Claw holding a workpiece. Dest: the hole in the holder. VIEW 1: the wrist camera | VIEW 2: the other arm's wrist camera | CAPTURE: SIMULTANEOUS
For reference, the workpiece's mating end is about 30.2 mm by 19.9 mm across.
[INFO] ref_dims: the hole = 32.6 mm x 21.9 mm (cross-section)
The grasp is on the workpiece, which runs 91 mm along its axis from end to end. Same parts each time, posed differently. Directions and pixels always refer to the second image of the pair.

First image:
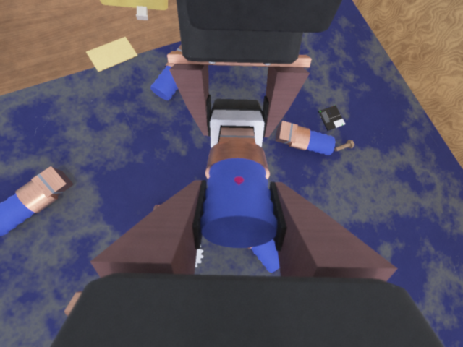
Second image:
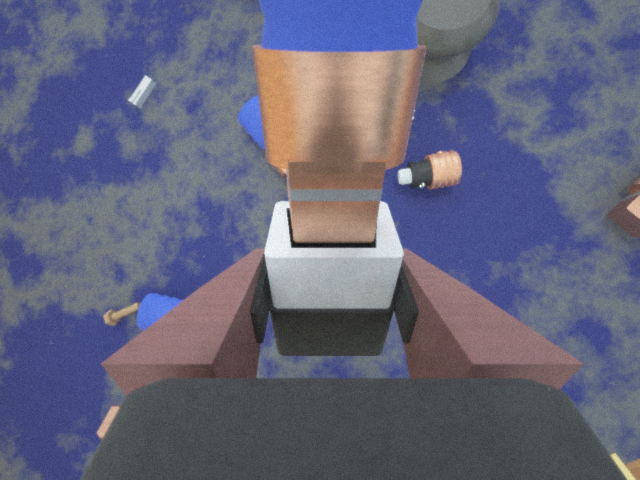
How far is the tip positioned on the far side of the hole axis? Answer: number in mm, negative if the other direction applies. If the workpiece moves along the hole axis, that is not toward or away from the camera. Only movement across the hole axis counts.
0.0

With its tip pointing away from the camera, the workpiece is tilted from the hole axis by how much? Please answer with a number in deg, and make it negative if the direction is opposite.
0
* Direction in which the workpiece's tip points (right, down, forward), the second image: [0.00, 0.77, 0.64]
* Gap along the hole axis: 0.9 mm

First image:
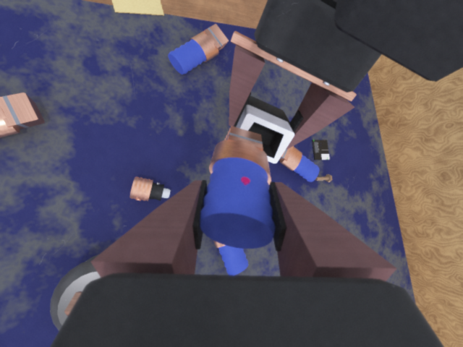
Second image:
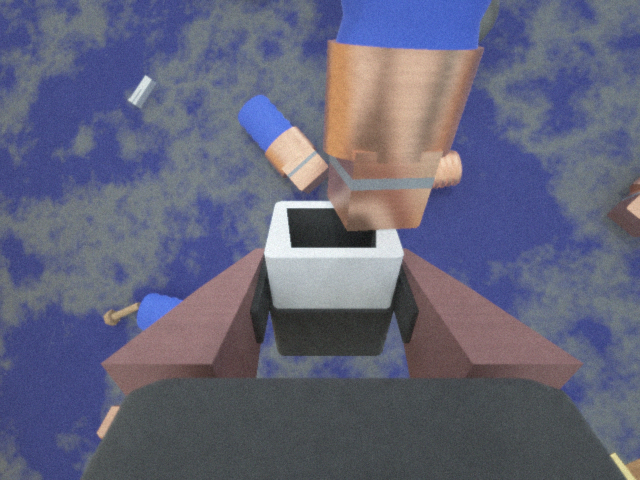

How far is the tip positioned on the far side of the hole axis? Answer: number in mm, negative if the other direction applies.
+8.6

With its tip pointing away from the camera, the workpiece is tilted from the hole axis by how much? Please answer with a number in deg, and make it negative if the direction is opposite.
0
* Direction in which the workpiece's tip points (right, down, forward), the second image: [-0.04, 0.77, 0.63]
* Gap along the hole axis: 0.7 mm

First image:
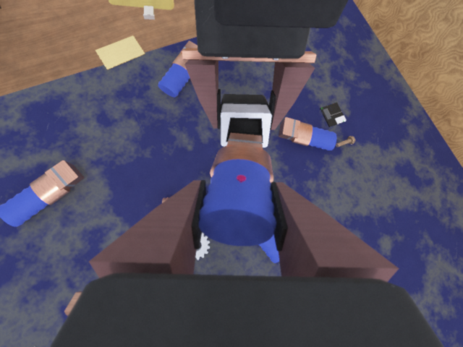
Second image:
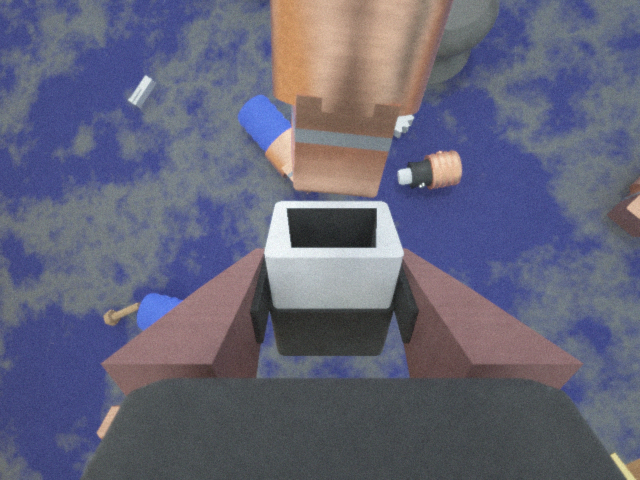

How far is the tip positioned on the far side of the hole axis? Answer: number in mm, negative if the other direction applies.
+6.6

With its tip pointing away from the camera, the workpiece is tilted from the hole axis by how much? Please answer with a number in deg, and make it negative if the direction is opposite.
+4
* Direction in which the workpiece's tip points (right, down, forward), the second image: [-0.09, 0.72, 0.69]
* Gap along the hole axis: 14.4 mm
